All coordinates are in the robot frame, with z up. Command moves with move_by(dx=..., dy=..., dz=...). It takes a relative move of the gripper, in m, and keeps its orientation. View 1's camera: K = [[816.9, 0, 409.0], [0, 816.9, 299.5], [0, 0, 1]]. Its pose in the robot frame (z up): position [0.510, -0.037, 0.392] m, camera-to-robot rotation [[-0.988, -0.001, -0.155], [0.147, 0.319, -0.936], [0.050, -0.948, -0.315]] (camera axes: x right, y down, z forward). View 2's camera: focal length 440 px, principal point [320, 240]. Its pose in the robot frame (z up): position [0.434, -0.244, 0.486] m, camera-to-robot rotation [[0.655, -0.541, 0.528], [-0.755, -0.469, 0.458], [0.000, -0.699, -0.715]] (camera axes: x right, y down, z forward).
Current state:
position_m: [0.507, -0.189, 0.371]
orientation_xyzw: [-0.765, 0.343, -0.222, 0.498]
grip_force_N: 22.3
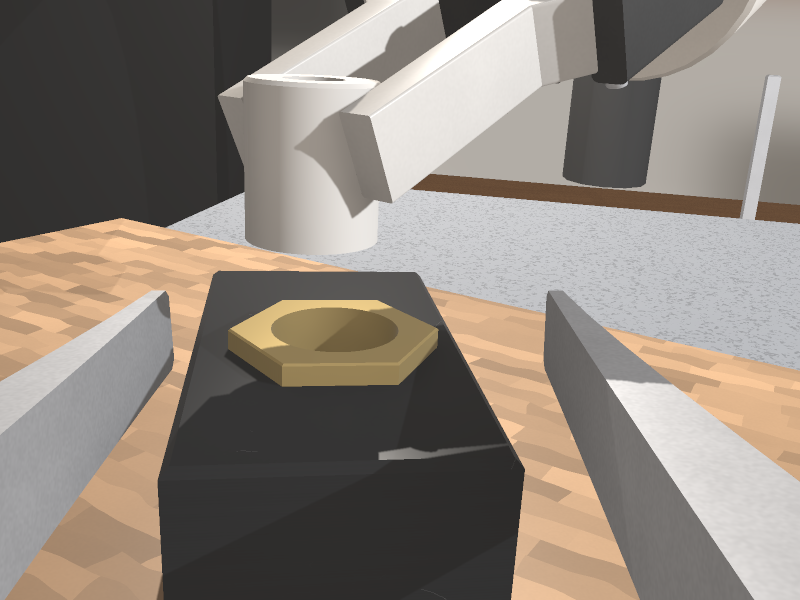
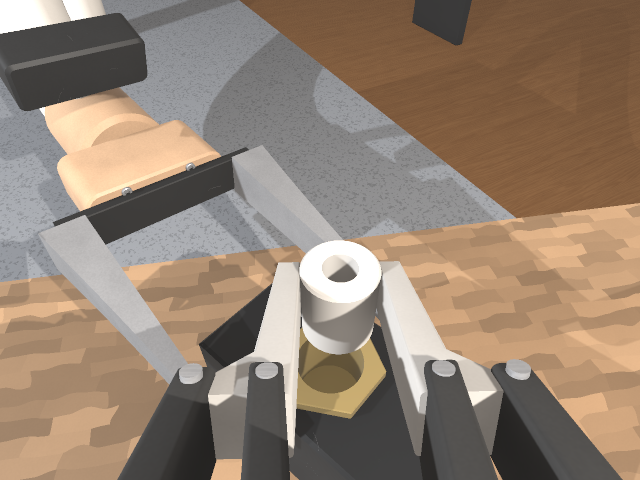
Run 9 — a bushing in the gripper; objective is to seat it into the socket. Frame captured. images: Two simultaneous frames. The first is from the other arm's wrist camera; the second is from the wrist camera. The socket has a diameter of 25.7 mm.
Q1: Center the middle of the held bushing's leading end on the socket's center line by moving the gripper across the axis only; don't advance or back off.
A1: move_by(dx=-0.005, dy=-0.001, dz=0.000)
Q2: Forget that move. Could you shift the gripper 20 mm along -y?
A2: move_by(dx=0.000, dy=-0.020, dz=0.000)
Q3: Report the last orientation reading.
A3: [-0.765, 0.343, -0.222, 0.498]
